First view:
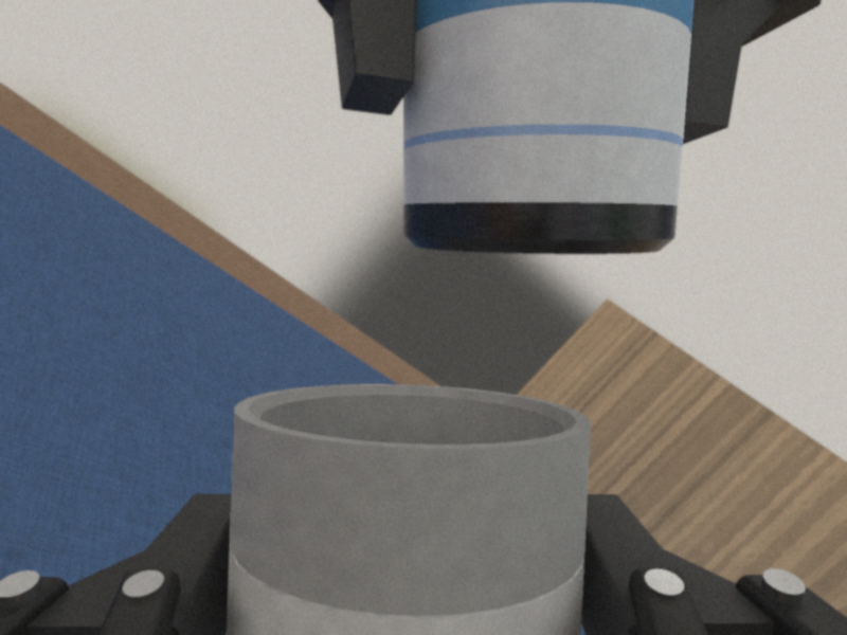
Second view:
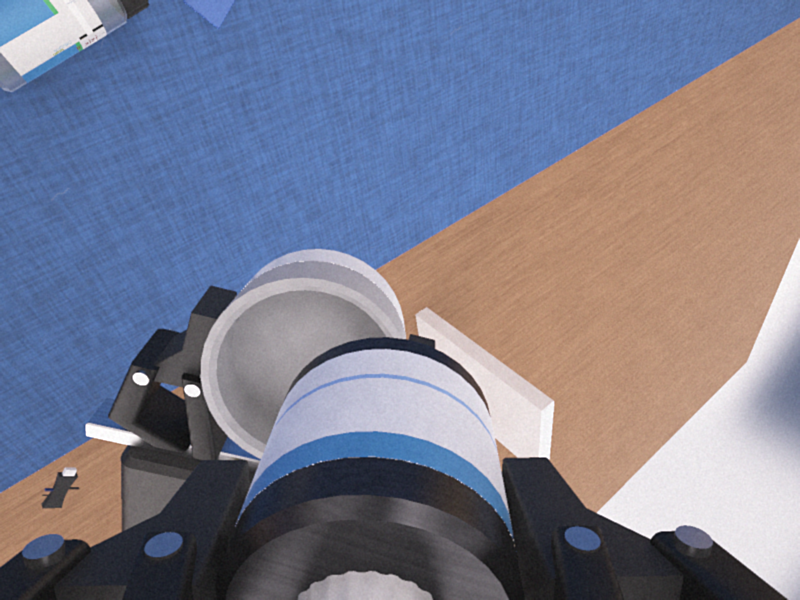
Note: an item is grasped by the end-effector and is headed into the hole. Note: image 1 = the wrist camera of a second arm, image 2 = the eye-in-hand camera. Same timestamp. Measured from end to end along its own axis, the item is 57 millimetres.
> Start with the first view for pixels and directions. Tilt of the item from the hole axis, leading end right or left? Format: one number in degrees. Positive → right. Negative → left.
1

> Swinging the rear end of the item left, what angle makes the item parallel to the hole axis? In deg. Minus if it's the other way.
-1

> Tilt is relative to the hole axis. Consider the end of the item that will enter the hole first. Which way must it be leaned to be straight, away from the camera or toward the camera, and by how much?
Toward the camera, 9°

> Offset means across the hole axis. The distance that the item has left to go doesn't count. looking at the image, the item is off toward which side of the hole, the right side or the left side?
the right side

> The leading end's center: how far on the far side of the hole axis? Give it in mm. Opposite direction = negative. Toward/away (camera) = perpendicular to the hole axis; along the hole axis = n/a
9

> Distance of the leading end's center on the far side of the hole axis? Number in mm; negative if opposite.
9
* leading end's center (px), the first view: (533, 247)
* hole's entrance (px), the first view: (413, 407)
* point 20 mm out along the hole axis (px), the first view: (418, 279)
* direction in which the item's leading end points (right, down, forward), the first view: [-0.01, 0.99, 0.16]
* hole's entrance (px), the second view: (306, 378)
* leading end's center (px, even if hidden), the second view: (386, 423)
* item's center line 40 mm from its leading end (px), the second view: (371, 591)
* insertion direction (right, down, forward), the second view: [-0.04, -0.29, 0.96]
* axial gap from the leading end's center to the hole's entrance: 26 mm
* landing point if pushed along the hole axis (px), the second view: (384, 371)
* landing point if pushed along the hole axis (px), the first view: (526, 405)

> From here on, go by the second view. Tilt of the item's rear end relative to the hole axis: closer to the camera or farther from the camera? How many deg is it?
farther, 8°

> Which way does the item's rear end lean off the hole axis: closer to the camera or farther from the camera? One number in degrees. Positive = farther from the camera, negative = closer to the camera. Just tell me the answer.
8
